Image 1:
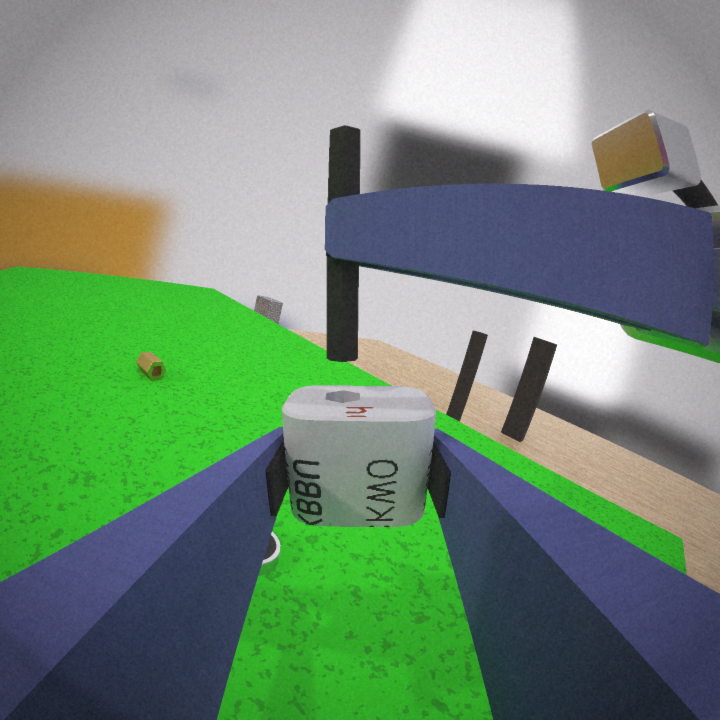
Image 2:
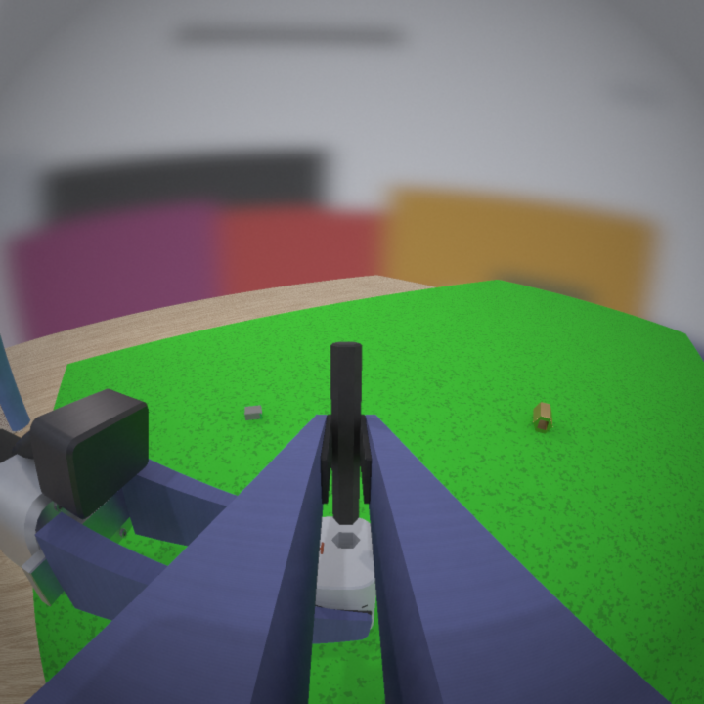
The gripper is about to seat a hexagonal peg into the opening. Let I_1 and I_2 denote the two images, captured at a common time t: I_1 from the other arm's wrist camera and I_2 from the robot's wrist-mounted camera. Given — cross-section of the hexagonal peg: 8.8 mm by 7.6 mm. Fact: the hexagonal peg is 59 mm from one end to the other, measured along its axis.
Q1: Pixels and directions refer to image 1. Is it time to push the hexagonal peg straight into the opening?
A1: Yes. It's lined up and straight, so slide it straight in.
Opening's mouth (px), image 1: (342, 396)
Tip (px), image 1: (342, 359)
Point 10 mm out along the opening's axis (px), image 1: (342, 358)
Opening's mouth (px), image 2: (345, 540)
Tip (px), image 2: (345, 519)
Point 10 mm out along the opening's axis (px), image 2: (345, 519)
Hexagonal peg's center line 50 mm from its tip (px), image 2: (346, 376)
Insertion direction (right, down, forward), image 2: [-0.01, 0.99, 0.15]
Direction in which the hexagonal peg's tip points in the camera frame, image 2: [-0.01, 0.99, 0.15]
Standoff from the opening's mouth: 0.0099 m
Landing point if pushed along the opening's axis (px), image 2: (345, 540)
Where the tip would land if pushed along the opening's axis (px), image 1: (342, 396)
